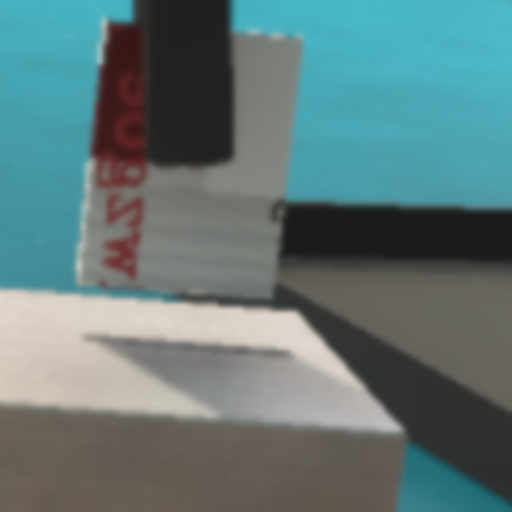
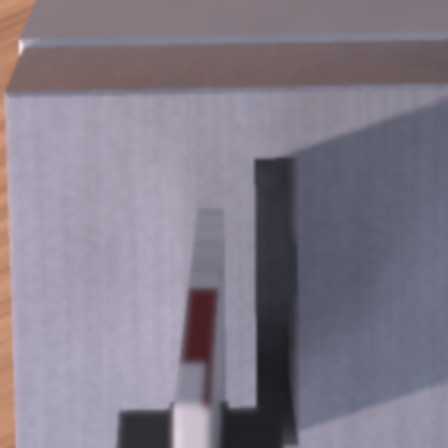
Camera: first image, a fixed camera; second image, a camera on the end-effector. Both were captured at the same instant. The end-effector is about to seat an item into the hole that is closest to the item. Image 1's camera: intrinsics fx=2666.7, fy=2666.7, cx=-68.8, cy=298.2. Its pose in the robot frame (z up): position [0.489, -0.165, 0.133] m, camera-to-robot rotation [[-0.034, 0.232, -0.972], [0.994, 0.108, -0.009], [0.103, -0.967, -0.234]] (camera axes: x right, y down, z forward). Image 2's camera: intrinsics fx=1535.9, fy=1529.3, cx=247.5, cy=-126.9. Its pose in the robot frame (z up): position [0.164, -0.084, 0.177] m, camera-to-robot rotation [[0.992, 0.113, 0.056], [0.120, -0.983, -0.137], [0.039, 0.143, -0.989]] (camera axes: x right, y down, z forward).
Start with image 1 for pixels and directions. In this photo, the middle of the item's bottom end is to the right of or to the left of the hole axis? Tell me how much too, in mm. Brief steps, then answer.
Leading end at [174, 291], hole at [188, 345]
Gap along the axis ≈ 5.3 mm
Pushed straight in, it lands at [168, 333]
Its miss has a component of 21.0 px to the left
Scale that way ≈ 8.29 px/mm
Offset = 21.0 / 8.29 = 2.5 mm
Answer: 2.5 mm left
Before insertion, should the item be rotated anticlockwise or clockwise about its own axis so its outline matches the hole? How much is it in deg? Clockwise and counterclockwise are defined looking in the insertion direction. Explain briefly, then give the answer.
Across its leading end, its midline runs from [77, 283] to [270, 298]
Matched to the hole, that would run from [77, 283] to [270, 298]
So it's rolled about 0°
Answer: 0°
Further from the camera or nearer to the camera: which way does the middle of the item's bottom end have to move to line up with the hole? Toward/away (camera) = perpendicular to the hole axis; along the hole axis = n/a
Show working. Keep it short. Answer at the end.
Image 1: leading end at [174, 291], hole at [188, 345]
Image 2: leading end at [212, 350], hole at [276, 304]
Let g be the gap along the axis, d the offset away from image 1's camera, and s the offset to the right in image 1
s ≈ -2.5 mm
In image 1 it looks 6.4 mm out along the axis: 0.97 g + 0.24 d = 6.4
In image 2 it looks -5.6 mm across the axis (right is positive): -0.94 d + 0.33 s = -5.6
Solving: g = 5.3 mm, d = 5.1 mm
Answer: nearer
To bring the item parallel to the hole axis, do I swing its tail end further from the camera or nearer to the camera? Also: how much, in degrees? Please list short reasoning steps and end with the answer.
If it were straight, the item would be seen about 77° from end-on
It's seen about 80° from end-on
Its tail end leans 80 - 77 = 3° further from the camera, so its leading end points nearer to the camera
Answer: 3° nearer
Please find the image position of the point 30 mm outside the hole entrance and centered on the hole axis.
[220, 99]
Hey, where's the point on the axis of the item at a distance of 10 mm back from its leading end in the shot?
[183, 210]
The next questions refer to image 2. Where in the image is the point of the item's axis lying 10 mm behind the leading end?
[208, 411]
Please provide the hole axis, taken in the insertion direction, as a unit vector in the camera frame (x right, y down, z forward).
[-0.04, -0.14, 0.99]
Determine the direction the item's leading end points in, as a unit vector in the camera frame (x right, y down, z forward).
[0.01, -0.15, 0.99]
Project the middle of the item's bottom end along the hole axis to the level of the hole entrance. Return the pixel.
[211, 321]
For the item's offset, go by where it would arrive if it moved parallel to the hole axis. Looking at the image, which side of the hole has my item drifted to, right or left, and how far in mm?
Left, 5.6 mm
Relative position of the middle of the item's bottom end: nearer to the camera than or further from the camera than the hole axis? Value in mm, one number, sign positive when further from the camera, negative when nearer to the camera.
1.0
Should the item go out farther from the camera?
No
